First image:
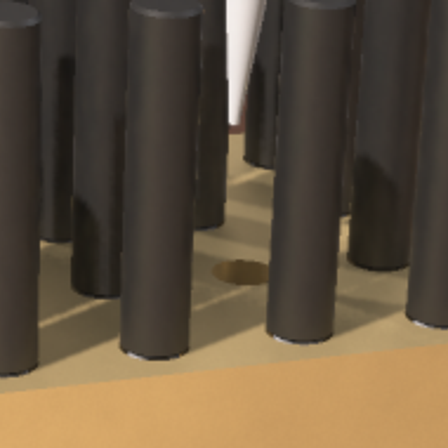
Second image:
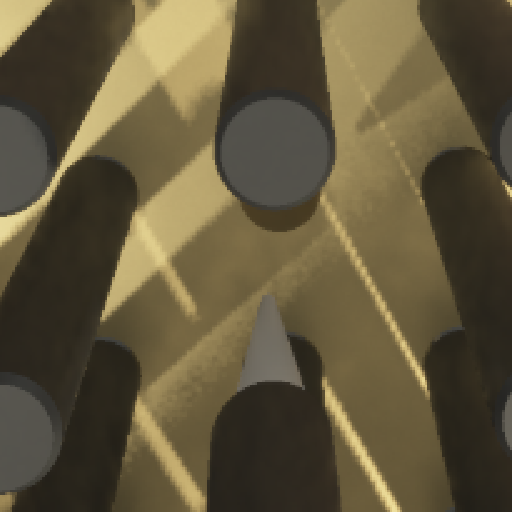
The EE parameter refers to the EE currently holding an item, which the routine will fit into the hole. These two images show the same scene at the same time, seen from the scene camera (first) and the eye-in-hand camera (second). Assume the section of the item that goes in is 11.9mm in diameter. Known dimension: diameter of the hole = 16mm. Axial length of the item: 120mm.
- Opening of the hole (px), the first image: (244, 272)
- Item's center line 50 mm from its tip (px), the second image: (272, 480)
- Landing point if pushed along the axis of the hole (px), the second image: (270, 210)
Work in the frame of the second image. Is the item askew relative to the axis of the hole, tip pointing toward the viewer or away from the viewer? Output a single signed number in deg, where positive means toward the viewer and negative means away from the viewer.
-2
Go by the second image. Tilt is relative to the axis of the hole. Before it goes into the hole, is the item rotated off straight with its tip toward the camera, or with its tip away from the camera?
It's rotated with its tip away from the camera.
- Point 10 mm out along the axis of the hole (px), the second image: (279, 211)
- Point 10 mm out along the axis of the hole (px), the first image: (246, 233)
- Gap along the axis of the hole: 37.3 mm
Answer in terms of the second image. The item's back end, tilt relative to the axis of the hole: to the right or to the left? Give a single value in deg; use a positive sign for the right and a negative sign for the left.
1
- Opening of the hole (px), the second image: (279, 191)
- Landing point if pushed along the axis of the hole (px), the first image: (227, 270)
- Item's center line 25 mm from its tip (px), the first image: (244, 20)
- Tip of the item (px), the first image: (234, 123)
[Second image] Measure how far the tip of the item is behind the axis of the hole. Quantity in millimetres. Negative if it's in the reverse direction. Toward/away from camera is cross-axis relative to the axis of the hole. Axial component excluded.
3.8
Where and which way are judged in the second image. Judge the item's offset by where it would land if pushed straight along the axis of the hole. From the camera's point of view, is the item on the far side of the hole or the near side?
The far side
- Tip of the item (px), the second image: (267, 301)
